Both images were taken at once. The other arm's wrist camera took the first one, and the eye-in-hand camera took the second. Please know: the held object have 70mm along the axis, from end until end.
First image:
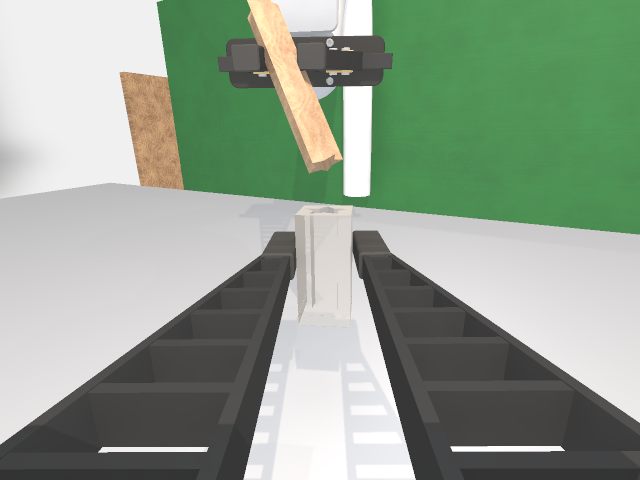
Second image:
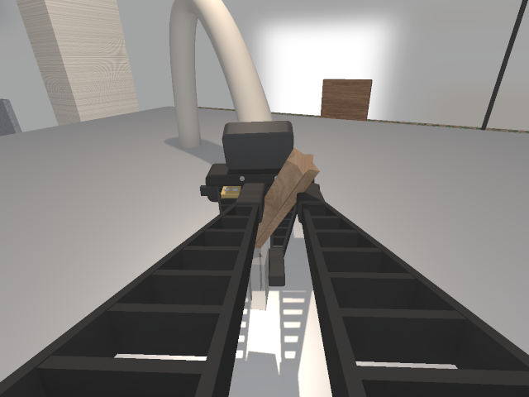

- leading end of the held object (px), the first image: x=325, y=164
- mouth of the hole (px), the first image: x=325, y=210
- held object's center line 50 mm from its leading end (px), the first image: x=277, y=48
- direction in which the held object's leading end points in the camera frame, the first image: [0.36, 0.92, -0.17]
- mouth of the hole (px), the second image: x=252, y=253
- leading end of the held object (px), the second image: x=249, y=242
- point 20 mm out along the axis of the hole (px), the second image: x=250, y=226
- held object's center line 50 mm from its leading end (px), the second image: x=283, y=191
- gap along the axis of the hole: 14.9 mm
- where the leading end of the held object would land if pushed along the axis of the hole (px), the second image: x=251, y=262
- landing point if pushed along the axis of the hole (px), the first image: x=325, y=206
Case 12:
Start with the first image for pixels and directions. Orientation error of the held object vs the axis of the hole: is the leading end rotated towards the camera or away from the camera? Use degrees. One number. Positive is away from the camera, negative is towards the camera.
-25
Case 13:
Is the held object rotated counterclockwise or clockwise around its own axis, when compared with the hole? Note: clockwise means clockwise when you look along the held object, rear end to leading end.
counterclockwise
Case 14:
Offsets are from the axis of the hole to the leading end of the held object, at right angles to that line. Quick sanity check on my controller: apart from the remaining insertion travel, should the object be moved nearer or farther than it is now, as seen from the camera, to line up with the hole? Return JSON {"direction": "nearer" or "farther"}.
{"direction": "nearer"}
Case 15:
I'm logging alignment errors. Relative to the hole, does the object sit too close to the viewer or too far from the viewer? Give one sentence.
It sits too far from the viewer.
